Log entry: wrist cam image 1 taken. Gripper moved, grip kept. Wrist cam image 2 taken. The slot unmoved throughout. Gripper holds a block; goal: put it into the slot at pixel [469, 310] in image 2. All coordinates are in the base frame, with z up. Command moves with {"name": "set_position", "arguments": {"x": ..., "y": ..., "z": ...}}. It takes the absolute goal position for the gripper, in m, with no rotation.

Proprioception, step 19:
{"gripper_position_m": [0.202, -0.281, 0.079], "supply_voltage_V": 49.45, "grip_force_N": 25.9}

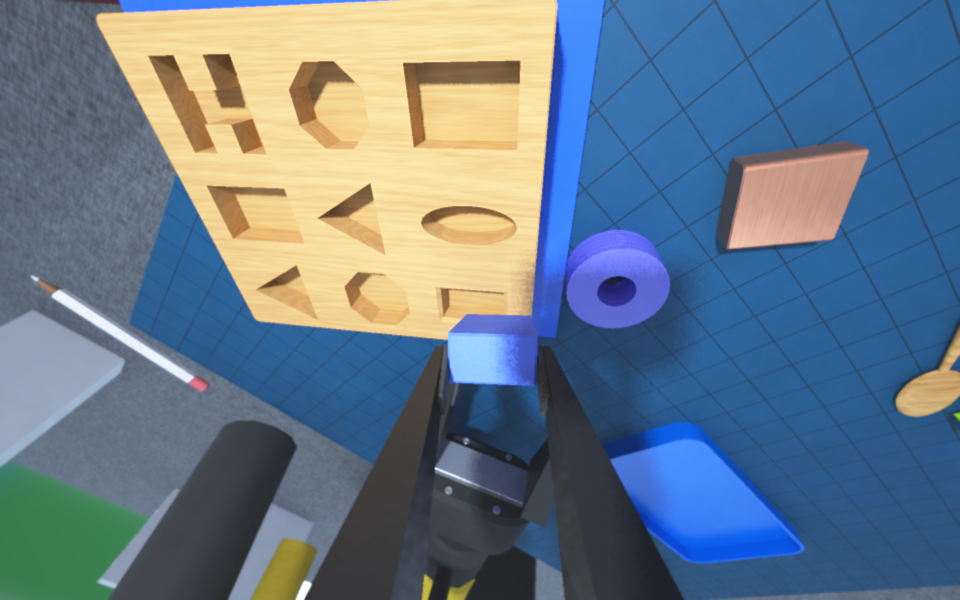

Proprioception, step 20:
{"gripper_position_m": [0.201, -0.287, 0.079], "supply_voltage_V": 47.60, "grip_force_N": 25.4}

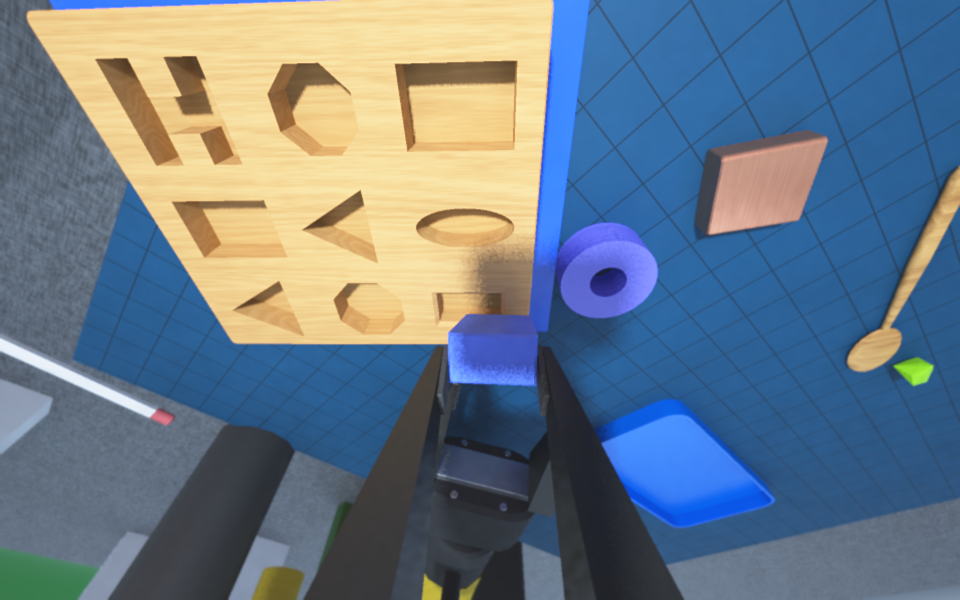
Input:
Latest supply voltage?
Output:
47.60 V
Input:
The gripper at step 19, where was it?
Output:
[0.202, -0.281, 0.079]
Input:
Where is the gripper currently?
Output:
[0.201, -0.287, 0.079]
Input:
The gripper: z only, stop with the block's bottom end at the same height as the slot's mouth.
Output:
{"name": "set_position", "arguments": {"x": 0.201, "y": -0.287, "z": 0.071}}
